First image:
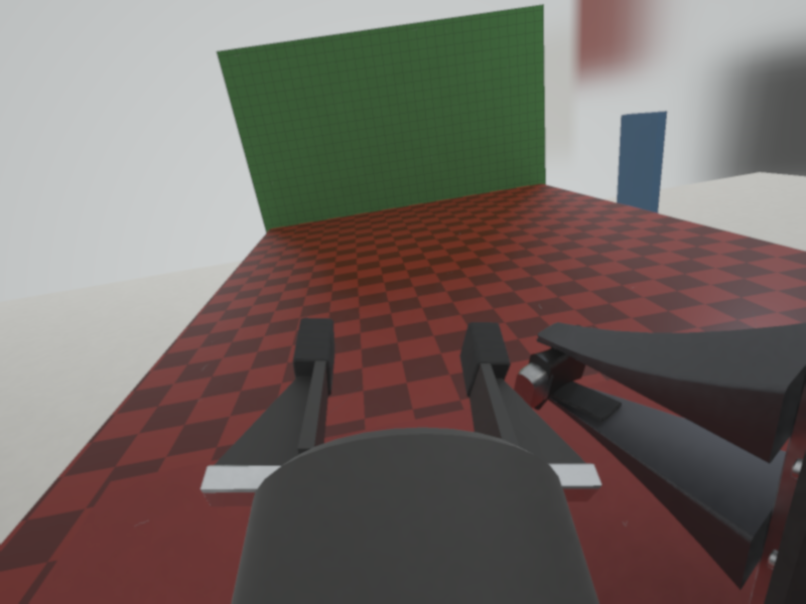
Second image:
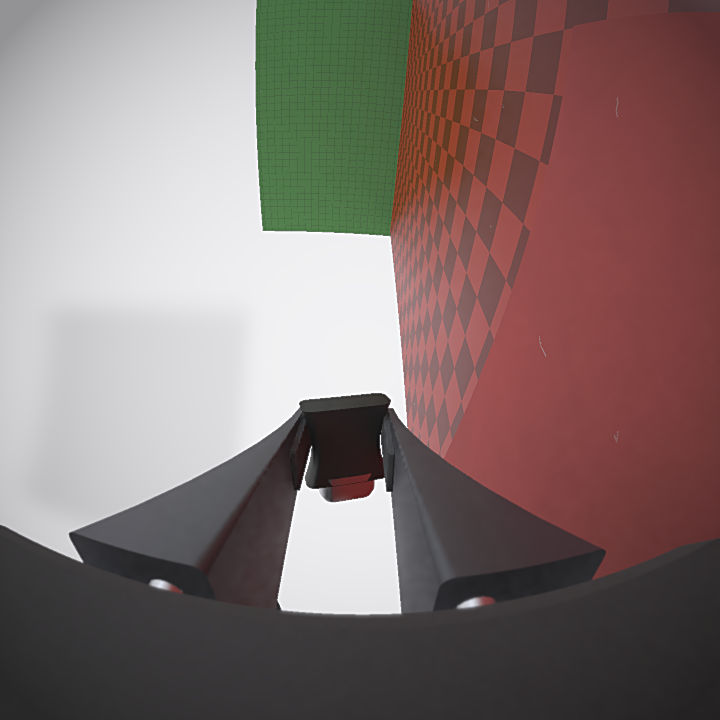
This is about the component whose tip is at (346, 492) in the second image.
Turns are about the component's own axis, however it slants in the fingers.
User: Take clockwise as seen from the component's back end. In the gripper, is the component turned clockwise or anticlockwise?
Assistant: Anticlockwise
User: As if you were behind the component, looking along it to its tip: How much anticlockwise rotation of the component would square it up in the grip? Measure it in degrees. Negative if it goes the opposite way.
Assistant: -16
